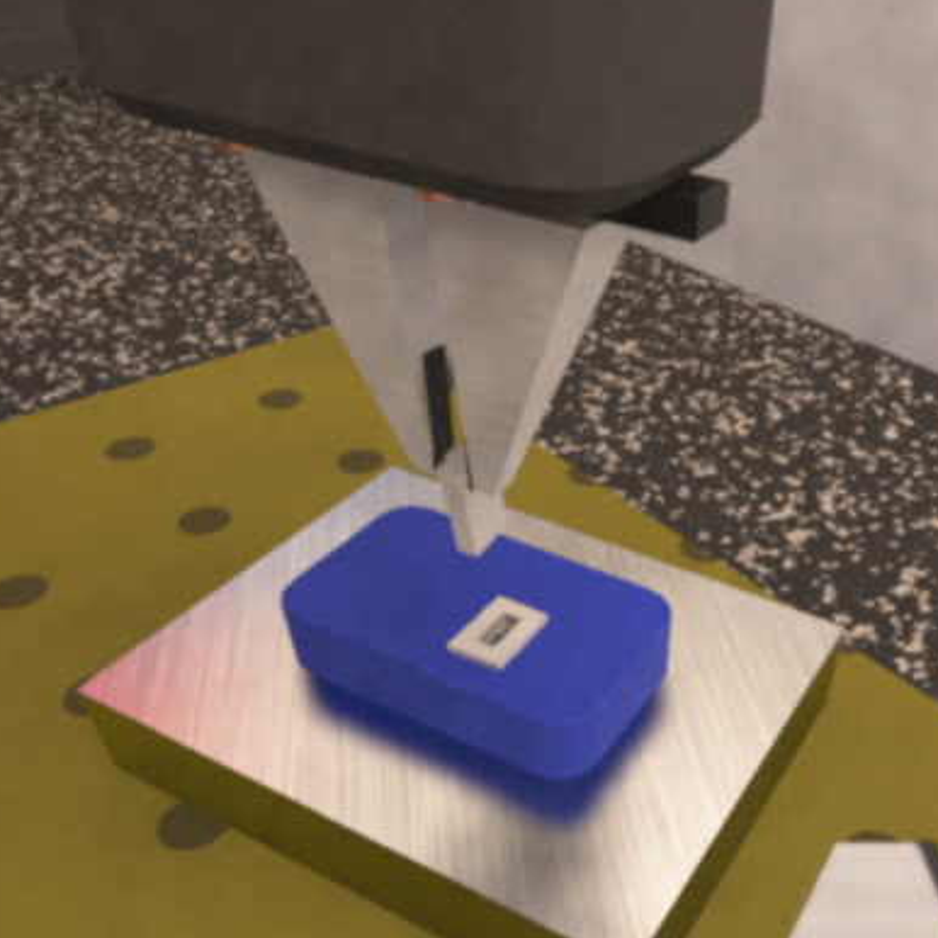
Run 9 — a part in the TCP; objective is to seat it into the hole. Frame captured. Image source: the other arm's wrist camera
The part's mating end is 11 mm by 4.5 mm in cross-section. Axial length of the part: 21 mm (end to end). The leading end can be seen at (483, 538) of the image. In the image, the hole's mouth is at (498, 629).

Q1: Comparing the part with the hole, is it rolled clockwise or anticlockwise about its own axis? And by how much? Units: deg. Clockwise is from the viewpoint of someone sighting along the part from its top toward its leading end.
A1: 0 degrees
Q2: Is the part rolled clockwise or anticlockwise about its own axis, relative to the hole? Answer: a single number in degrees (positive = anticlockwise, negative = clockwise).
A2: 0
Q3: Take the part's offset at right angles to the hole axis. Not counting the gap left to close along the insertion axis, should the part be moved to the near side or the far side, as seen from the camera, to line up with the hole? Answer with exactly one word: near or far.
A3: far
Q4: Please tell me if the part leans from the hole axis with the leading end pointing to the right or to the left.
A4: right
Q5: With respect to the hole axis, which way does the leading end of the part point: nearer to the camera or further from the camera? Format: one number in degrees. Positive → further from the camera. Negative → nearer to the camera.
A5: +7
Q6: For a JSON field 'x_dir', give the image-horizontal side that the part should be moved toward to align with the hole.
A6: right
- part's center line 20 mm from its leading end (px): (466, 458)
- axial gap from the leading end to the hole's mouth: 29 mm
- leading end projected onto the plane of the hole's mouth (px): (493, 645)
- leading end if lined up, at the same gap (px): (489, 522)
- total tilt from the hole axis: 9 degrees
